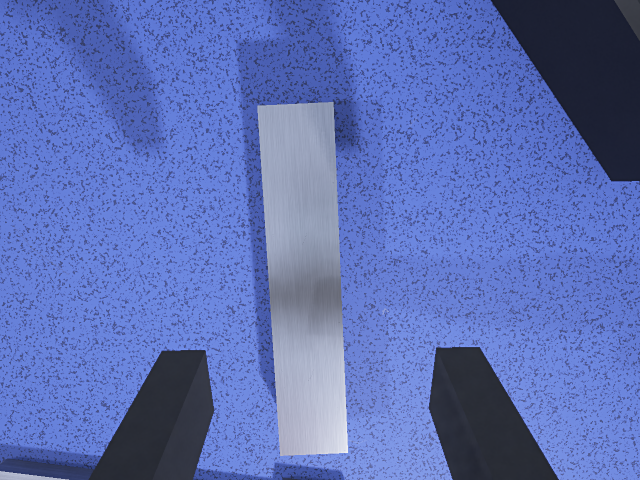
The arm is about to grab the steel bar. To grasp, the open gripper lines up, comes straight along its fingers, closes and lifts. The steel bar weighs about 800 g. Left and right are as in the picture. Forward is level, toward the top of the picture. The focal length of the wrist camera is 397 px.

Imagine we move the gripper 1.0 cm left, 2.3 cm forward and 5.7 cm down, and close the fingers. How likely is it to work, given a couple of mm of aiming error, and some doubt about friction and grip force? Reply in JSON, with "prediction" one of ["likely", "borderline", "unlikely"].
{"prediction": "likely"}
